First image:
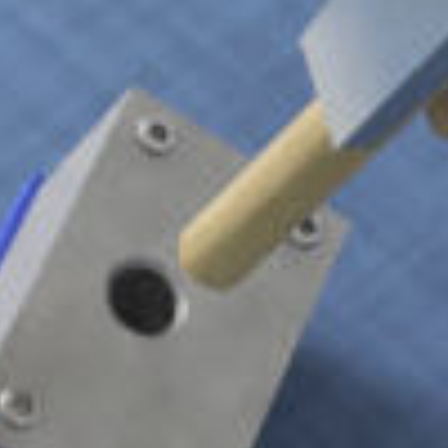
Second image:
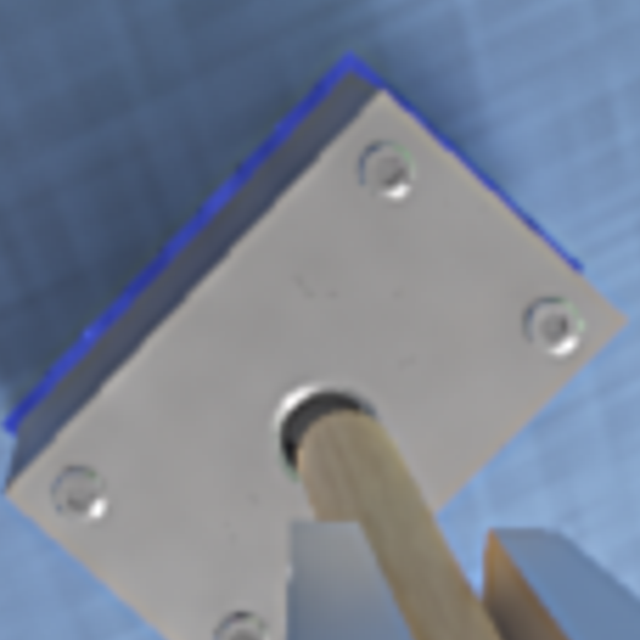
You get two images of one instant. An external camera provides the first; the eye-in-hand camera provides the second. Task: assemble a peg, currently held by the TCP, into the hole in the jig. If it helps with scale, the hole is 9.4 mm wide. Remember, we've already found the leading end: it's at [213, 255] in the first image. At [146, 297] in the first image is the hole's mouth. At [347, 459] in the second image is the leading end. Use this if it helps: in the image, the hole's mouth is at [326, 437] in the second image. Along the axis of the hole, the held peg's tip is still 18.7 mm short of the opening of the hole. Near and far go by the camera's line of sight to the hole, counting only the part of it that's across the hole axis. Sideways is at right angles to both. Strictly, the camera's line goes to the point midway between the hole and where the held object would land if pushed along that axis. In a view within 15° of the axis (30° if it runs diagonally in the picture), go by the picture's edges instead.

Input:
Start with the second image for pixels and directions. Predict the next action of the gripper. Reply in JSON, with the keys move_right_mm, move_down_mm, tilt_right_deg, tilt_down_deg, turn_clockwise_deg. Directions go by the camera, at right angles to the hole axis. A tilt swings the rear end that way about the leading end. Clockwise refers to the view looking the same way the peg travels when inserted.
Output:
{"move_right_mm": -0.1, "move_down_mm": 2.5, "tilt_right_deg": 0, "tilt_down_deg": 0, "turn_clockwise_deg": 0}
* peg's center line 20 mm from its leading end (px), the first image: [283, 186]
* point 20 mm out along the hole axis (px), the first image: [212, 232]
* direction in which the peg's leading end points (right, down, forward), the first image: [-0.38, 0.48, 0.79]
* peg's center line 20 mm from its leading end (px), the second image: [372, 517]
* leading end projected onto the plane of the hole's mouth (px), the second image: [328, 414]
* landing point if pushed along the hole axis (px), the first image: [151, 315]
